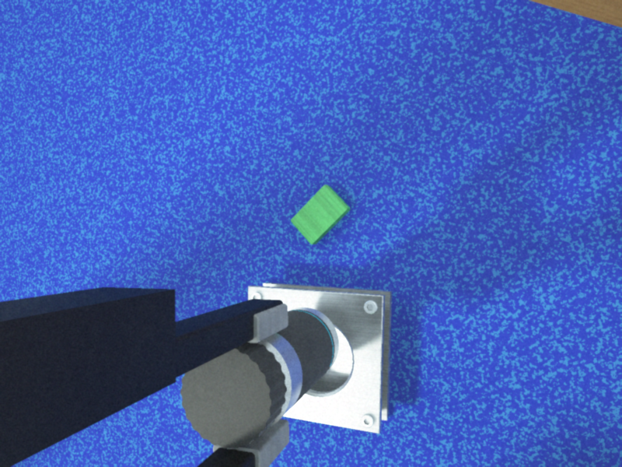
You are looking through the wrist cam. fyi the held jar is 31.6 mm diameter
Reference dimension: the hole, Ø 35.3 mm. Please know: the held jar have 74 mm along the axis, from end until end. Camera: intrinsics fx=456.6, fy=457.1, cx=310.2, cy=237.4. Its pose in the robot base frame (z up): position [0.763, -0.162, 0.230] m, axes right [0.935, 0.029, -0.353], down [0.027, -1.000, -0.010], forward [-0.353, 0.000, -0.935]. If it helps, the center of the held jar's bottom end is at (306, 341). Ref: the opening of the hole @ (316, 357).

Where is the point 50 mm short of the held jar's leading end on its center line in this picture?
(259, 373)
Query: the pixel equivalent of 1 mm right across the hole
2.0
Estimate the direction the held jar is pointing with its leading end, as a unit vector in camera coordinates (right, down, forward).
[0.31, 0.00, 0.95]
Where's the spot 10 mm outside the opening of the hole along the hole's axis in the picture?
(309, 363)
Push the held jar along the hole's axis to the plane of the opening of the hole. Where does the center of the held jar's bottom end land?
(318, 334)
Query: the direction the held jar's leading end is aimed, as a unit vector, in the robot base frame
[-0.04, 0.01, -1.00]
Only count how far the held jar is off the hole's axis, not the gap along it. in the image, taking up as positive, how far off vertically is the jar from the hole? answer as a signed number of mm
+11 mm
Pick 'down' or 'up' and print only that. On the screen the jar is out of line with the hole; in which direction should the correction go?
down
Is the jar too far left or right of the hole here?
right
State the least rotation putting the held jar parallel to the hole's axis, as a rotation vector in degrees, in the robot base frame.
[-1, -2, 0]
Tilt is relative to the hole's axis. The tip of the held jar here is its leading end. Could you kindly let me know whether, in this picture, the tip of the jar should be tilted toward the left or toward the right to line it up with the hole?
The tip should be tilted toward the right.
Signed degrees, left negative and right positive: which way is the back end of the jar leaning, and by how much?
+2°
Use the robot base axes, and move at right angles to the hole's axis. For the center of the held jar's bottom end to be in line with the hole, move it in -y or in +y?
-y
